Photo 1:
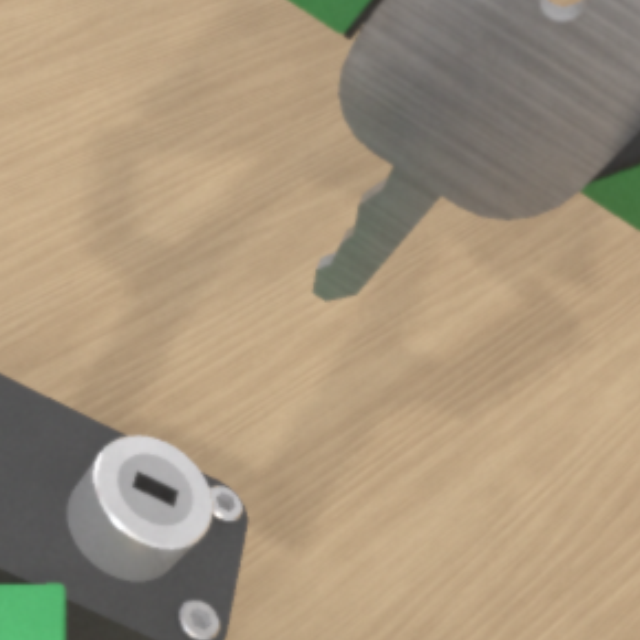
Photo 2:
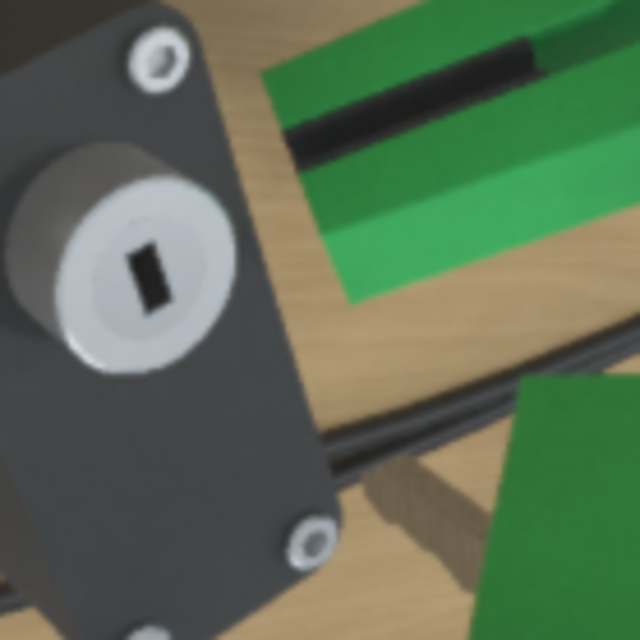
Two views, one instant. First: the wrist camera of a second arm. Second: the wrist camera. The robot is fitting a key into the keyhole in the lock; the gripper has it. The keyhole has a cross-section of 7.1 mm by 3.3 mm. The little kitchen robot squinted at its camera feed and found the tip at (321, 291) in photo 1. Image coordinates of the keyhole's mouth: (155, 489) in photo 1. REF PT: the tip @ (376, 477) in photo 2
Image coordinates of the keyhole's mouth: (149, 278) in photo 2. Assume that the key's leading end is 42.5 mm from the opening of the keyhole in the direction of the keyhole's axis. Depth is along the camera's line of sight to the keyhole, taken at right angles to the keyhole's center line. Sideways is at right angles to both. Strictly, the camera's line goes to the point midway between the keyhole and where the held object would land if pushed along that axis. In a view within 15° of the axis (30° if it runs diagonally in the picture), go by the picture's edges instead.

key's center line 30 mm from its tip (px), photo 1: (489, 85)
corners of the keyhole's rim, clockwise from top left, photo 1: (136, 470), (178, 490), (174, 507), (132, 487)
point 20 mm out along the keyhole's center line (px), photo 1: (219, 413)
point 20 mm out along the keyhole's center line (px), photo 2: (262, 358)
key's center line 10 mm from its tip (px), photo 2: (451, 534)
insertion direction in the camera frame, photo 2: [-0.71, -0.34, 0.62]
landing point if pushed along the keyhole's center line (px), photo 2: (116, 287)
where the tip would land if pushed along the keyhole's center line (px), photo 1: (165, 474)
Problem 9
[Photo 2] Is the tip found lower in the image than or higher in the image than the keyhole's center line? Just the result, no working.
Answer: lower
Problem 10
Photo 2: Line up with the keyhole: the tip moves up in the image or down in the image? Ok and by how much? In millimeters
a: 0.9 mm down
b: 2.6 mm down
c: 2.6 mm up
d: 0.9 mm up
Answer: c
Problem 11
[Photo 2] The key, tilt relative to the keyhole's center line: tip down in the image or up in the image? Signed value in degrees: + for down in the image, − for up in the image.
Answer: -1
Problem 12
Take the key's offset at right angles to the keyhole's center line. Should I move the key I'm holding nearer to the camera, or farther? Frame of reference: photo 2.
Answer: I should move it farther.
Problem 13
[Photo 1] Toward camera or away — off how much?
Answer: 3.6 mm away from the camera.
